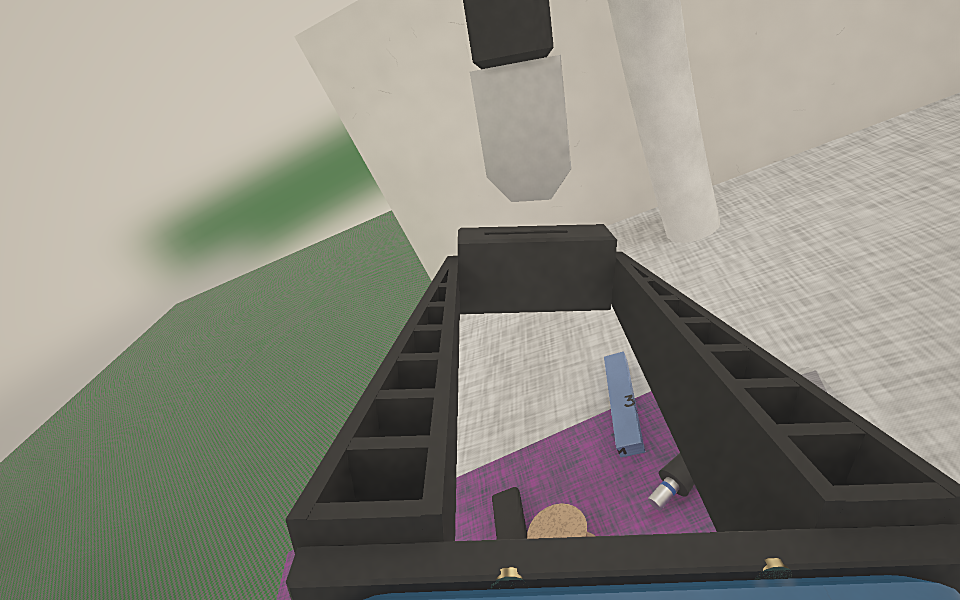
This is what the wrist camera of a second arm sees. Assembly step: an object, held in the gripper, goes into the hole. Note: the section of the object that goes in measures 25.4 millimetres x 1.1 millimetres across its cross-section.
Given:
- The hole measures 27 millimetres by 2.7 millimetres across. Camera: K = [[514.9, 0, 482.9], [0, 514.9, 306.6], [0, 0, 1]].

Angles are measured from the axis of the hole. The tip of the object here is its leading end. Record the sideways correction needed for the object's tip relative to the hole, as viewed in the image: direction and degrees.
Left, 8°
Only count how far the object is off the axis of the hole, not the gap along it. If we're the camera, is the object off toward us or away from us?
toward us
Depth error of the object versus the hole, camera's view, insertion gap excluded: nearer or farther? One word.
nearer
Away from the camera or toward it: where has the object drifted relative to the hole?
Toward it
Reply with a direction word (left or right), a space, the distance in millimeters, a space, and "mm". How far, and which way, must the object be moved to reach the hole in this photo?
left 1 mm
